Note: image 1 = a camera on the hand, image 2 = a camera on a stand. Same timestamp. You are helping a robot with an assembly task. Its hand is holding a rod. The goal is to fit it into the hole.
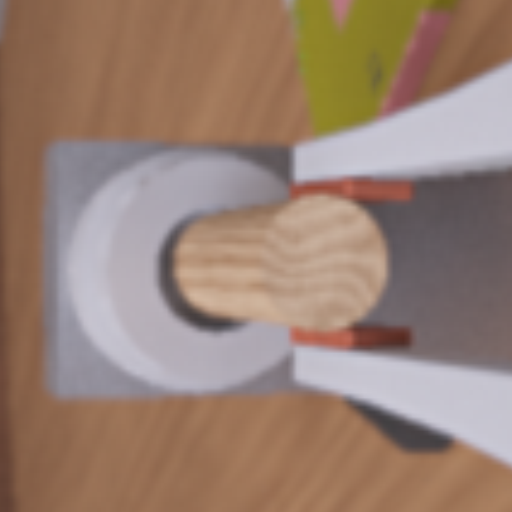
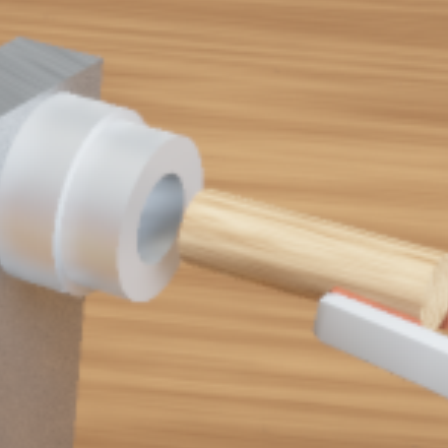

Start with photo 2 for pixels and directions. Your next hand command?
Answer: It's lined up and straight, so push it straight in.
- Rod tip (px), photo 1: [227, 263]
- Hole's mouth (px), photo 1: [217, 270]
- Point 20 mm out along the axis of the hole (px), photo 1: [255, 271]
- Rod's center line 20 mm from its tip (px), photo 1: [267, 263]
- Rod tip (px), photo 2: [197, 226]
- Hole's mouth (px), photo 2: [160, 219]
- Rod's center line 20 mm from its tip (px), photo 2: [310, 257]
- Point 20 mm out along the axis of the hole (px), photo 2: [271, 250]
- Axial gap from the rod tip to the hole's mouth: 6.3 mm
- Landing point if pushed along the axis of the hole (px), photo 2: [163, 216]
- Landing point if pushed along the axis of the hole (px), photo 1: [215, 263]
